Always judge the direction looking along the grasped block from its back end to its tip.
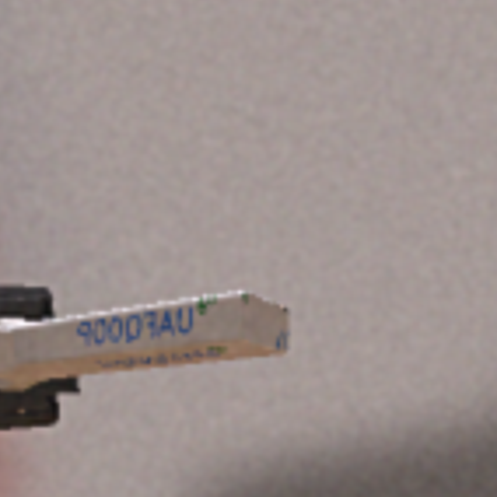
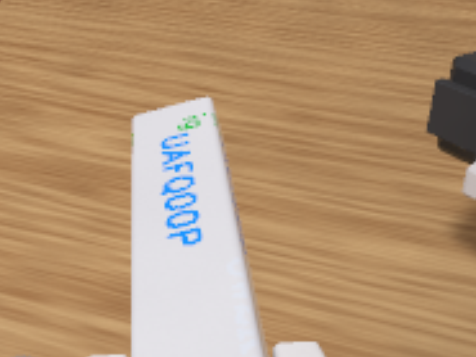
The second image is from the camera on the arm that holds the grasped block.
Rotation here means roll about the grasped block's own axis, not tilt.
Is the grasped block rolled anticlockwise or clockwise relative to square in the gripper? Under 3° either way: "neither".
anticlockwise
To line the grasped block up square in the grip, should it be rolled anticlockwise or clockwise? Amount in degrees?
11° clockwise
